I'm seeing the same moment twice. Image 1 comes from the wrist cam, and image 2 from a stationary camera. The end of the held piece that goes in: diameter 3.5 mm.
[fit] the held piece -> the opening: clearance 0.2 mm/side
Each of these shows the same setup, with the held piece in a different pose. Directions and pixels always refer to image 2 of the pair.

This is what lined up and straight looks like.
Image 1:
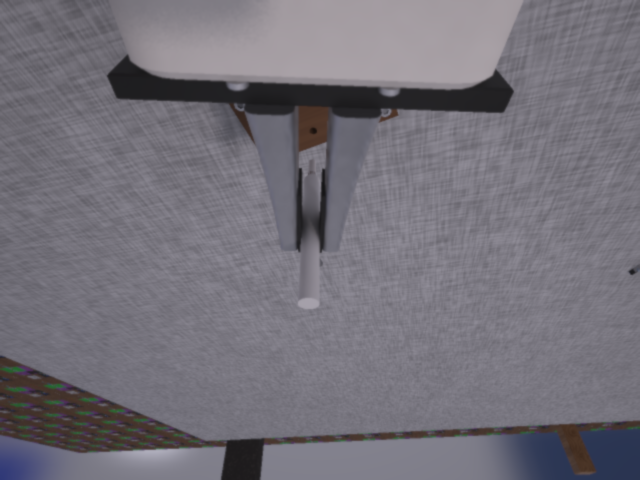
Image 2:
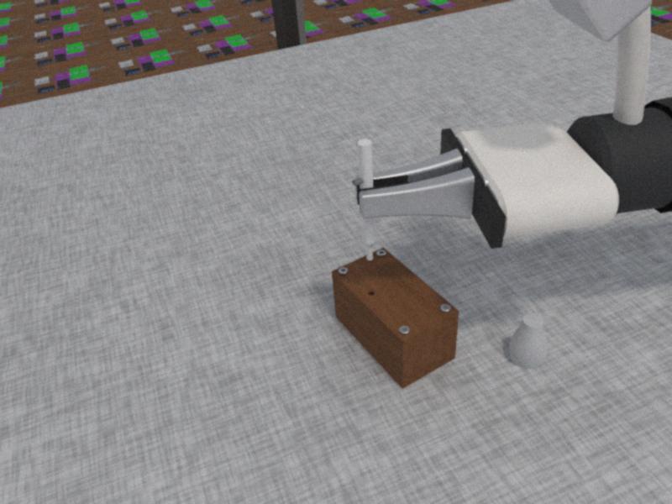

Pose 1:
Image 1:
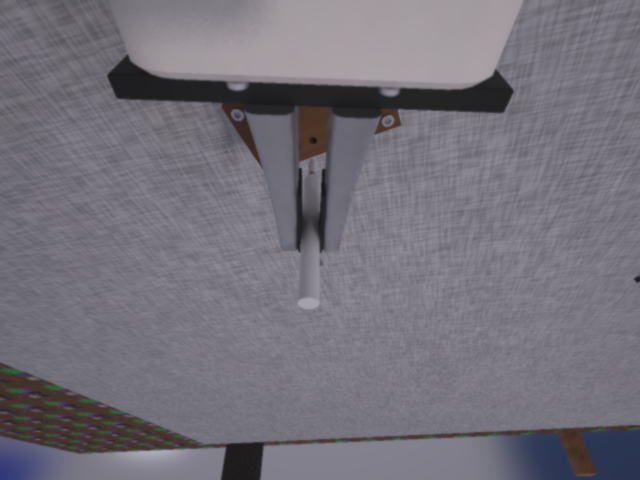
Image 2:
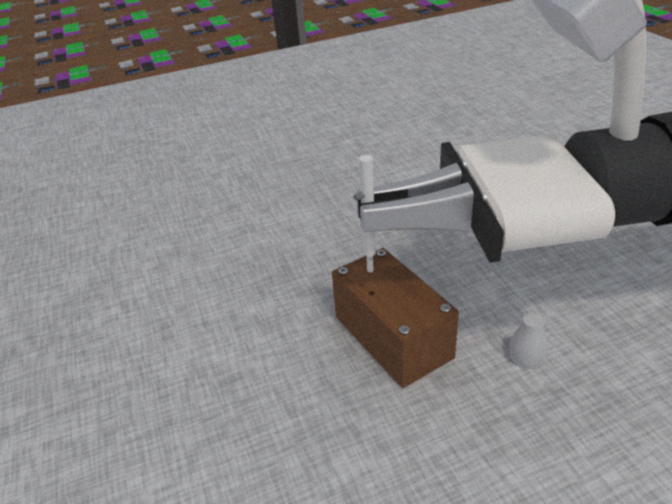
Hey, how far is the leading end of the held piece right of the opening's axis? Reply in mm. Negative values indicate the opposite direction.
0
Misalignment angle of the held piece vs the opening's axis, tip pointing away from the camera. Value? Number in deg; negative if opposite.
-0.1
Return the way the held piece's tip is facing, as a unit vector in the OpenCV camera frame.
[0.07, 0.78, 0.62]
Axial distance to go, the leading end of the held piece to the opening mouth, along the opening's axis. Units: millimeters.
18 mm
